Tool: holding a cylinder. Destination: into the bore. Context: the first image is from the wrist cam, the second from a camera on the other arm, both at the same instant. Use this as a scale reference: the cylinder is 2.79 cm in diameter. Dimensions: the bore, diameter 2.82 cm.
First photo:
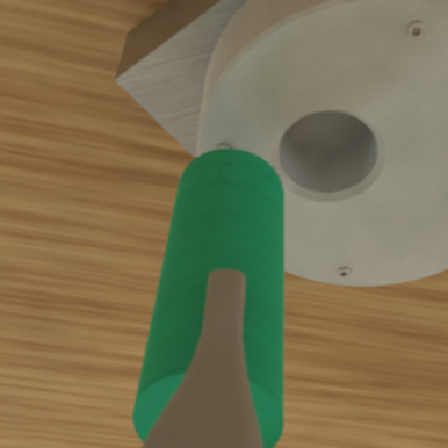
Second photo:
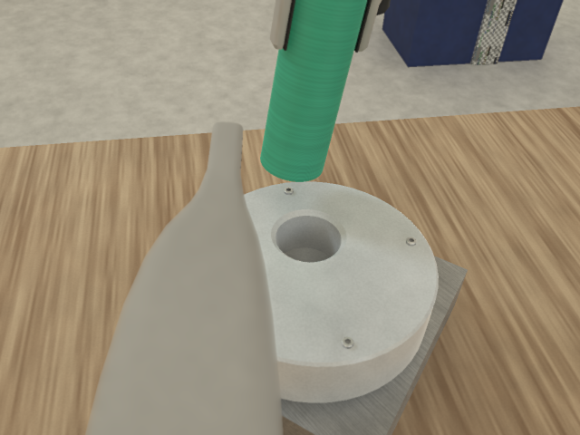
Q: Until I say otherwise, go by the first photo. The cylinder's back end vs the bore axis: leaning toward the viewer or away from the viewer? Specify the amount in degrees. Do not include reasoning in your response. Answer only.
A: toward, 8 degrees

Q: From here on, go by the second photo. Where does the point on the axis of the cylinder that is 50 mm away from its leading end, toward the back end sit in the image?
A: (314, 55)

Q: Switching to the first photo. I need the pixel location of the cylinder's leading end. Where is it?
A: (231, 196)

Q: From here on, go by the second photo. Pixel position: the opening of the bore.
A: (308, 234)

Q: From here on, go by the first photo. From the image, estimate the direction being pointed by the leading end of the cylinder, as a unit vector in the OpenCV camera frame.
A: [-0.02, -0.68, 0.73]

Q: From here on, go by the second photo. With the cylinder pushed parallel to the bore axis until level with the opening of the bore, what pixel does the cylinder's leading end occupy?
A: (290, 196)

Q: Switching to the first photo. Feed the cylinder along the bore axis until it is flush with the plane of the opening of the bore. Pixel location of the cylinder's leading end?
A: (235, 150)

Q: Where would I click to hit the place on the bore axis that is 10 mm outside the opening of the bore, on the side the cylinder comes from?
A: (329, 181)

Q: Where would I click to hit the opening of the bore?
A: (328, 158)

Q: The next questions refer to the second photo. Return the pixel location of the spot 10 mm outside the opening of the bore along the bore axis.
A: (310, 217)

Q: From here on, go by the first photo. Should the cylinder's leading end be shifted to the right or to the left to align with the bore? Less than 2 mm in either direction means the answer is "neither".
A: right

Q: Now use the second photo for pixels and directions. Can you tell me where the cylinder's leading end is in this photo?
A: (291, 162)

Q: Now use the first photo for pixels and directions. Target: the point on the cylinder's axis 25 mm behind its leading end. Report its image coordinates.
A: (225, 253)

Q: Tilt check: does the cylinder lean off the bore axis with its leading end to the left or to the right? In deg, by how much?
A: 0 degrees

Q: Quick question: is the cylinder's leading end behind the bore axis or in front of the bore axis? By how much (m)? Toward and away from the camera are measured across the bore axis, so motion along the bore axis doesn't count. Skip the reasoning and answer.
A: in front, 0.0017 m

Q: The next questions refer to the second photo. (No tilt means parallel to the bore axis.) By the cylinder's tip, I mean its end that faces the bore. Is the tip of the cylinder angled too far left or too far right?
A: Too far left

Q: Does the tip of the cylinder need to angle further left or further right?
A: Further right
